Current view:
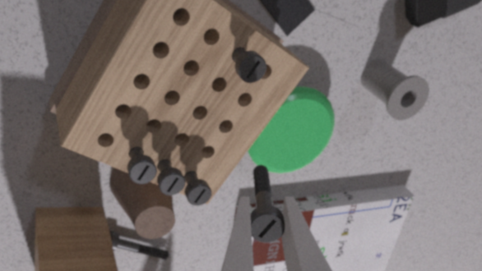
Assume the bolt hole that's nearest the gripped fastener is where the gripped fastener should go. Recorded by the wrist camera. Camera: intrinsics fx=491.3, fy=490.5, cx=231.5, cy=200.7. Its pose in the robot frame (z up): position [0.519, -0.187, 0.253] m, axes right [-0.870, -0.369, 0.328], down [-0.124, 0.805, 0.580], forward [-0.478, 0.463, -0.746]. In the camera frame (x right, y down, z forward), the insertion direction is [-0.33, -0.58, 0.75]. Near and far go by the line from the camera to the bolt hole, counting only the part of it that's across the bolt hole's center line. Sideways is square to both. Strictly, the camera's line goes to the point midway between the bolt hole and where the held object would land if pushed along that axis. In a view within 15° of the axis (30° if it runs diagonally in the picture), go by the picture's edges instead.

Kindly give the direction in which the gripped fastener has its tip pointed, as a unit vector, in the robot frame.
[-0.35, 0.00, -0.94]
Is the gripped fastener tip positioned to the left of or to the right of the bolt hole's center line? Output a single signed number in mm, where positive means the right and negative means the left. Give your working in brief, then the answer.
Tip at (260, 171), bolt hole at (225, 126)
Gap along the axis ≈ 38.3 mm
Pushed straight in, it lands at (228, 124)
Its miss has a component of 2.9 px to the right
Scale that way ≈ 2.28 px/mm
Offset = 2.9 / 2.28 = 1.3 mm
Answer: +1.3
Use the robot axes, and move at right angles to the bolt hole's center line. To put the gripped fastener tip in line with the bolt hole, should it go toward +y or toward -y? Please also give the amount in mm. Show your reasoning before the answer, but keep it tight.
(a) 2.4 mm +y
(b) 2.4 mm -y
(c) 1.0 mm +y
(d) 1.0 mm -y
Move to the right ≈ -1.3 mm, along [-0.61, -0.80, 0.00]
Move away from the viewer ≈ 0.0 mm, along [-0.80, 0.61, 0.00]
y: -1.3 × -0.8 + 0.0 × 0.61 = 1.0 mm
Answer: c
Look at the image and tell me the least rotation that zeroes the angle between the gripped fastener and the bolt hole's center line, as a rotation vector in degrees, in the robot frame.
[0, -21, 0]
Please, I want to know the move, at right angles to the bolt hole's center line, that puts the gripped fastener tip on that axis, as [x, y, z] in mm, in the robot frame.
[0.8, 1.0, 0.0]
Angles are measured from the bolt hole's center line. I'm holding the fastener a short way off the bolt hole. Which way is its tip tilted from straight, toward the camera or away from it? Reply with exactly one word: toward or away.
away
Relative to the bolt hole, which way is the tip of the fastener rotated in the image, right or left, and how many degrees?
Right, 12 degrees
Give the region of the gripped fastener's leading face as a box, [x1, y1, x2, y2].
[253, 164, 268, 178]
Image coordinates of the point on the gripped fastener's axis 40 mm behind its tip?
(267, 228)
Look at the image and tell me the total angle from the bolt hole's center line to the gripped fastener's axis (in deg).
21 degrees
